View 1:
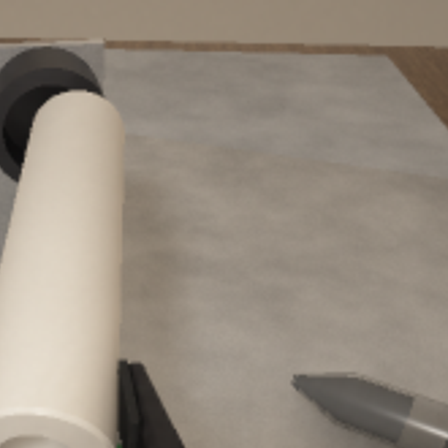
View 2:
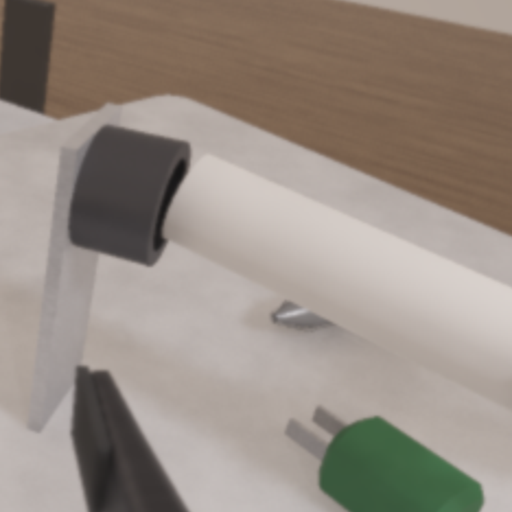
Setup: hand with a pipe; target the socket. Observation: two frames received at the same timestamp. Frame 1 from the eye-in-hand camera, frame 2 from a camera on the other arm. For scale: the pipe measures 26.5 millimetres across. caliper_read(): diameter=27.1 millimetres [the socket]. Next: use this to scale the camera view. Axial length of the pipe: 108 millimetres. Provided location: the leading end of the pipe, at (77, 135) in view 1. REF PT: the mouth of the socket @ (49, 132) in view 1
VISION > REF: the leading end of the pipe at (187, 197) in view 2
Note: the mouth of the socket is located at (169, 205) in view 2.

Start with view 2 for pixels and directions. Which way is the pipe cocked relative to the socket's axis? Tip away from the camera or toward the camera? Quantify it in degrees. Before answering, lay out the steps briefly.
If it were straight, the pipe would be seen about 81° from end-on
It's seen about 76° from end-on
Its tail end leans 81 - 76 = 5° toward the camera, so its tip points away from the camera
Answer: 5° away
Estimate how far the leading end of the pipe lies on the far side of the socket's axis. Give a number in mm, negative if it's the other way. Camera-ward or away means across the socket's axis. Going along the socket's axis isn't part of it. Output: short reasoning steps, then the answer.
View 2: tip at (187, 197), socket at (169, 205)
View 1: tip at (77, 135), socket at (49, 132)
Let g be the gap along the axis, d the offset away from view 2's camera, and s the offset downward in view 2
s ≈ -3.4 mm
In view 2 it looks 4.1 mm out along the axis: 0.98 g + 0.18 d = 4.1
In view 1 it looks 7.7 mm across the axis (right is positive): 0.82 d - 0.57 s = 7.7
Solving: g = 2.9 mm, d = 7.0 mm
Answer: 7.0
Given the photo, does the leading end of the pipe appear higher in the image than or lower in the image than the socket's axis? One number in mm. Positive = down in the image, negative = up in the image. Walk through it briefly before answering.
Tip at (187, 197), socket at (169, 205)
Gap along the axis ≈ 2.9 mm
Pushed straight in, it lands at (177, 194)
Its miss has a component of 12.2 px up in the image
Scale that way ≈ 3.58 px/mm
Offset = 12.2 / 3.58 = 3.4 mm
Answer: -3.4
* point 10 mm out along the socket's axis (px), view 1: (51, 145)
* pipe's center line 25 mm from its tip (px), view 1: (71, 183)
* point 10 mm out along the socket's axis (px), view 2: (205, 214)
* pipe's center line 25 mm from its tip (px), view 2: (269, 235)
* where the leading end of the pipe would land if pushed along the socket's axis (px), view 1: (76, 131)
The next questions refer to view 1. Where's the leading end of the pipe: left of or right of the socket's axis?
right
